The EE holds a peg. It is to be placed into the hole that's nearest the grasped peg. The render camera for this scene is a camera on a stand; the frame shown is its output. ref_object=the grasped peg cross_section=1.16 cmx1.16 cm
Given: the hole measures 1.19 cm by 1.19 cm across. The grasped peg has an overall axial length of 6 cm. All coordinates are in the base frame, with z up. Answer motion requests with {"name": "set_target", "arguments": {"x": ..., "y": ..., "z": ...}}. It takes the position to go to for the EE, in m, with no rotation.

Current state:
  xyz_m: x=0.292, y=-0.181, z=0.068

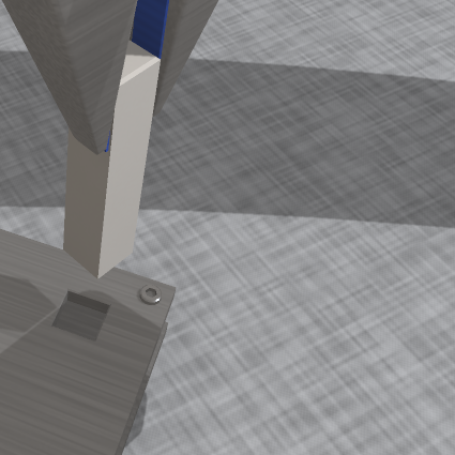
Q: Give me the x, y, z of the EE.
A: x=0.292, y=-0.181, z=0.068
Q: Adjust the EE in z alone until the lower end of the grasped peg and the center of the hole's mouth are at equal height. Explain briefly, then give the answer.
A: Now at x=0.292, y=-0.181, z=0.068
Move by x=0.000, y=0.000, z=-0.029
x: 0.292 + 0.000 = 0.292
y: -0.181 + 0.000 = -0.181
z: 0.068 - 0.029 = 0.039
So: {"name": "set_target", "arguments": {"x": 0.292, "y": -0.181, "z": 0.039}}
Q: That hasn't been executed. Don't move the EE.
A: {"name": "set_target", "arguments": {"x": 0.292, "y": -0.181, "z": 0.068}}
